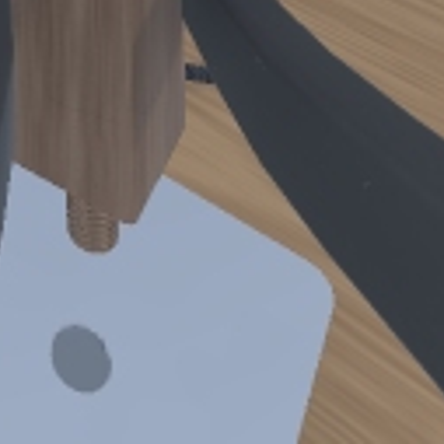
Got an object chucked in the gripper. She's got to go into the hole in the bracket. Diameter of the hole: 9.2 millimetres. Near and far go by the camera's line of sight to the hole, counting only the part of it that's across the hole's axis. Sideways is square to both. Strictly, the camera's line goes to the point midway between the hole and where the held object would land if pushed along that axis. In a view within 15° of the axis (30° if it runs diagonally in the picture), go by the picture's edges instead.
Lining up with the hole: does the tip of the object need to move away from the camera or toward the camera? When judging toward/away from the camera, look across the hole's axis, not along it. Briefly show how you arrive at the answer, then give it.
Leading end at [93, 231], hole at [80, 356]
Gap along the axis ≈ 22.0 mm
Pushed straight in, it lands at [83, 312]
Its miss has a component of 43.2 px away from the camera
Scale that way ≈ 6.61 px/mm
Offset = 43.2 / 6.61 = 6.5 mm
Answer: Toward
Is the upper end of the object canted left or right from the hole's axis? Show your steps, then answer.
Leading end at [93, 231]
30 mm back along its center line: [92, 78]
If it were straight, that would be at [108, 102]
The difference has a component of 18.9 px left
At about 7.28 px/mm, that's 18.9 / 7.28 = 2.6 mm
Its upper end leans asin(2.6 / 30) = 5° that way, so its leading end points right
Answer: Left
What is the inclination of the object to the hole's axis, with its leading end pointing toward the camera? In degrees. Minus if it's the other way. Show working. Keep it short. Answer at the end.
If it were straight, the object would be seen about 32° from end-on
It's seen about 39° from end-on
Its upper end leans 39 - 32 = 7° away from the camera, so its leading end points toward the camera
Answer: 7
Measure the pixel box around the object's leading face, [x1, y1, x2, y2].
[68, 209, 118, 255]
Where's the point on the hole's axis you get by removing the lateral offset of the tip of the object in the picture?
[90, 275]
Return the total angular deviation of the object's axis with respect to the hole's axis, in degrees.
9°
